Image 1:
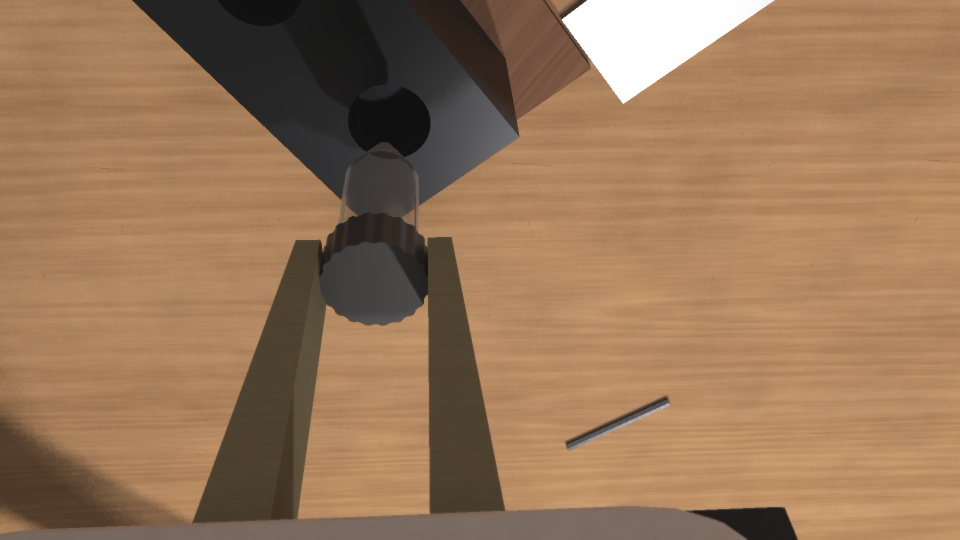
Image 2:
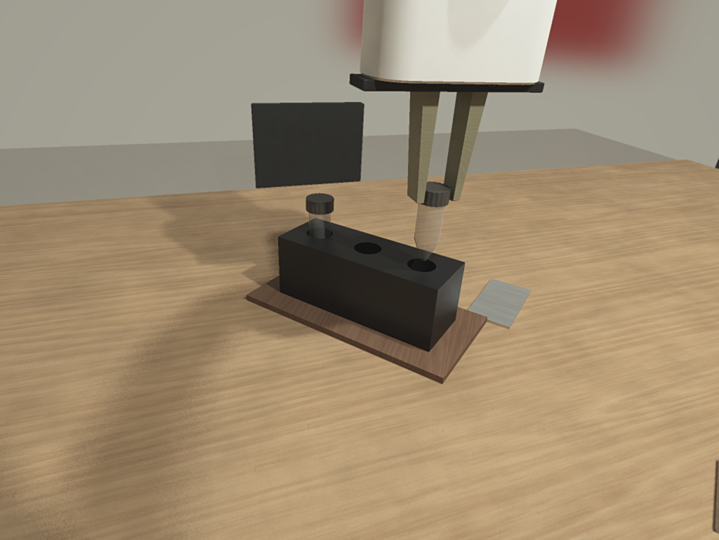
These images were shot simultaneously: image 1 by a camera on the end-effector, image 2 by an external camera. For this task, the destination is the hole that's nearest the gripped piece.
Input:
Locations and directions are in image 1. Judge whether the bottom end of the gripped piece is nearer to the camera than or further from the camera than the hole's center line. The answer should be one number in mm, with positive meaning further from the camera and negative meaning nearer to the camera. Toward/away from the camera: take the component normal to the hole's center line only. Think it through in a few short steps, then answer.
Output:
Image 1: leading end at (384, 149), hole at (389, 123)
Image 2: leading end at (423, 259), hole at (421, 265)
Let g be the gap along the axis, d the offset away from image 1's camera, and s the offset to the right in image 1
s ≈ -0.6 mm
In image 1 it looks 6.9 mm out along the axis: 0.46 g + 0.89 d = 6.9
In image 2 it looks 4.4 mm out along the axis: 0.89 g - 0.42 d + 0.17 s = 4.4
Solving: g = 7.0 mm, d = 4.1 mm
Final answer: 4.1
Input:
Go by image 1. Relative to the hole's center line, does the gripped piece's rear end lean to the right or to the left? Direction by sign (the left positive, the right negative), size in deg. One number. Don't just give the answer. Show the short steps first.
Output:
Leading end at (384, 149)
50 mm back along its center line: (375, 270)
If it were straight, that would be at (372, 266)
The difference has a component of 3.2 px to the right
At about 4.79 px/mm, that's 3.2 / 4.79 = 0.7 mm
Its rear end leans asin(0.7 / 50) = 1° that way, so its leading end points to the left
Final answer: -1
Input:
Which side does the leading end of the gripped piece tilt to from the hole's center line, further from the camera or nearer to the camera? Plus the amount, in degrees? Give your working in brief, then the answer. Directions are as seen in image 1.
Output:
If it were straight, the gripped piece would be seen about 29° from end-on
It's seen about 30° from end-on
Its rear end leans 30 - 29 = 1° further from the camera, so its leading end points nearer to the camera
Final answer: Nearer, 1°
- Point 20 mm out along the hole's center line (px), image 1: (385, 161)
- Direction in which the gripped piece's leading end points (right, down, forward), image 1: [-0.06, -0.63, 0.78]
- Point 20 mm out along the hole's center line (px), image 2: (424, 240)
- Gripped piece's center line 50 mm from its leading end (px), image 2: (433, 194)
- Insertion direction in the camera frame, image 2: [-0.05, 0.88, 0.47]
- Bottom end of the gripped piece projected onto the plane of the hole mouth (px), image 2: (422, 267)
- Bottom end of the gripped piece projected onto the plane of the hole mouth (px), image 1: (385, 136)
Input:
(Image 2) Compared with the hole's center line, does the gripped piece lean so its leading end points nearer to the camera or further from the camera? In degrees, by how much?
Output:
Further, 1°
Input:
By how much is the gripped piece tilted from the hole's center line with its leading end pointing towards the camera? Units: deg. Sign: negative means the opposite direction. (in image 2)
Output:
-1
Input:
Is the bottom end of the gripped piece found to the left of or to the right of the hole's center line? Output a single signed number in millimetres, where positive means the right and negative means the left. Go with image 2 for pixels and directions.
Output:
1.0
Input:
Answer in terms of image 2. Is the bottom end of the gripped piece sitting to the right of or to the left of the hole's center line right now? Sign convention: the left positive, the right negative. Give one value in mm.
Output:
-1.0
